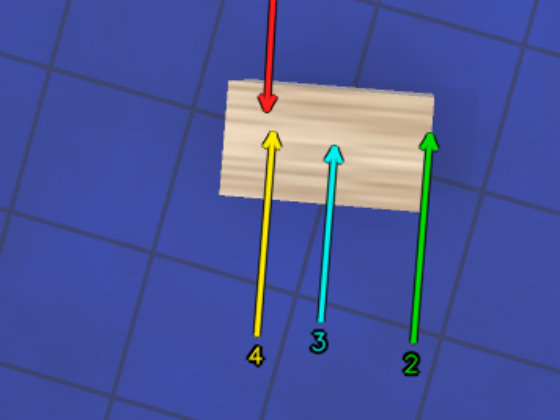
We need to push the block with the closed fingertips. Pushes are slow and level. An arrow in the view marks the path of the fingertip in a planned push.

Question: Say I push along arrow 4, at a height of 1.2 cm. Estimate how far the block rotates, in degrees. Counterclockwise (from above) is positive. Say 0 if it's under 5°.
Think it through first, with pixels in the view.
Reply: The push goes from (256, 334) to (272, 133).
In the view, it goes mostly up.
The center of mass is at (332, 141).
The push's line passes left of the center of mass.
Pushing up, left of the center of mass, turns it clockwise.
Answer: -36
